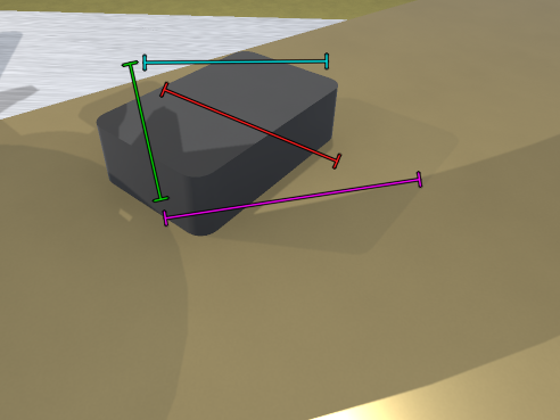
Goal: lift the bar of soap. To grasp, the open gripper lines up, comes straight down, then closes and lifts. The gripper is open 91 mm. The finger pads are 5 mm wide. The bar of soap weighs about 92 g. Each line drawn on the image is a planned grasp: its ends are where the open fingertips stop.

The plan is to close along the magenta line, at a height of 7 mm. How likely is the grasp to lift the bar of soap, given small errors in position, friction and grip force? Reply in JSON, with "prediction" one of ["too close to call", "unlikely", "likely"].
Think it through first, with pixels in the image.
Open fingertips: [165, 218] and [419, 179]
Way in: clear.
The fingers overlap it by 18 mm from their tips.
They only catch its edge, so the first finger pushes it aside.
Answer: {"prediction": "unlikely"}
